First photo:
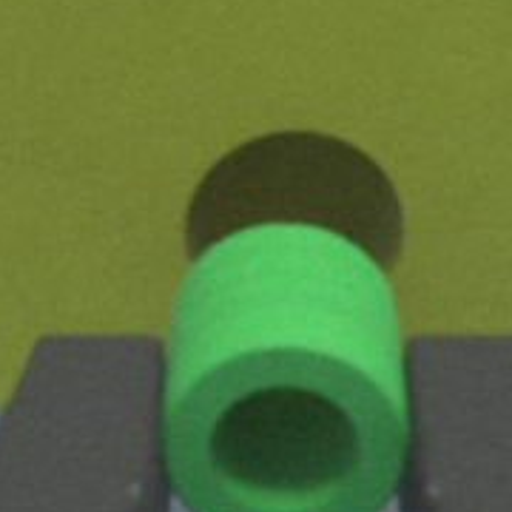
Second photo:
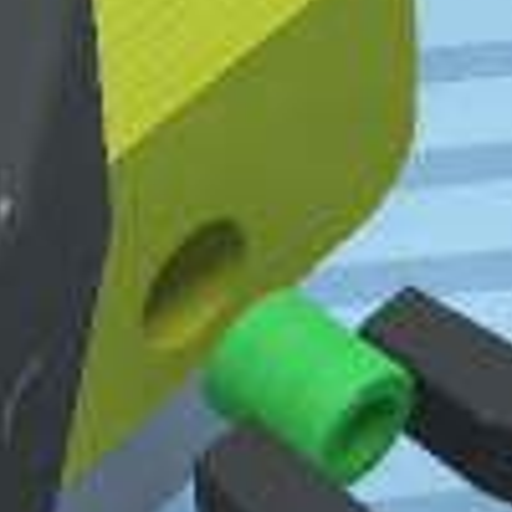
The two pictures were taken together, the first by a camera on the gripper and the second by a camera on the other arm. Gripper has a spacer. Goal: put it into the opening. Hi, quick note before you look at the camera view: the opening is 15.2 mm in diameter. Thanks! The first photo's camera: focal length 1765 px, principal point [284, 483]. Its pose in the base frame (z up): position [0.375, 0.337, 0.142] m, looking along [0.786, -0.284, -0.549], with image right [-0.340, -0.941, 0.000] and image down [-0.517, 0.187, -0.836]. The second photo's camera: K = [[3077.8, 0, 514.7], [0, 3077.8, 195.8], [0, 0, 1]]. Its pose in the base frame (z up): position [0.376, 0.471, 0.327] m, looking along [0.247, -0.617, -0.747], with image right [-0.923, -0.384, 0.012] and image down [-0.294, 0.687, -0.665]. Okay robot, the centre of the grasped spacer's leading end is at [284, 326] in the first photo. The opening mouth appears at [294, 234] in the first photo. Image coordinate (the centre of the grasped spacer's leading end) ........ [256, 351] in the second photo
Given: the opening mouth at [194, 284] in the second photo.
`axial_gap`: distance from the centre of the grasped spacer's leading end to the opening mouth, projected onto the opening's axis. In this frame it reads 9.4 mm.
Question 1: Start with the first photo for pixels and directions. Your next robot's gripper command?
Tilt the spacer's back end 3° right, pivoting on its leading end. Shift the spacer 1.4 mm right and 1.9 mm towards the camera. Then slide it straight in.
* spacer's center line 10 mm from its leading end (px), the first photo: [284, 406]
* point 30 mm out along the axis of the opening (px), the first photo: [325, 472]
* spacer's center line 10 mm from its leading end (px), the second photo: [328, 406]
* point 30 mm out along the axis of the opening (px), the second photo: [421, 438]
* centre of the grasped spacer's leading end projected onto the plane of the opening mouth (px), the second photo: [187, 304]
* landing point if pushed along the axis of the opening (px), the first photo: [277, 262]
